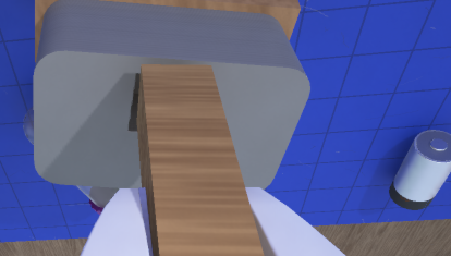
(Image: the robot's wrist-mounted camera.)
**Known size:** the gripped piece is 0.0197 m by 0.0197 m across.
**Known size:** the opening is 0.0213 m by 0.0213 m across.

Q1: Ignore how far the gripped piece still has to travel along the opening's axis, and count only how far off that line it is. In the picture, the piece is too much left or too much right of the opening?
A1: Too much right
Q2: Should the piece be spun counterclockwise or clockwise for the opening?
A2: Clockwise
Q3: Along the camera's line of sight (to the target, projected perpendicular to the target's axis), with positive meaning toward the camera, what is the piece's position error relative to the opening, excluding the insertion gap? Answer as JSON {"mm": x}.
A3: {"mm": 7.8}
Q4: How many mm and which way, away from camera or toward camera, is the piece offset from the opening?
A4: 7.8 mm toward the camera.
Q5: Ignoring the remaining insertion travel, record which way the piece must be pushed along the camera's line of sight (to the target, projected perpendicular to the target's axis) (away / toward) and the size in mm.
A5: Away, 7.8 mm
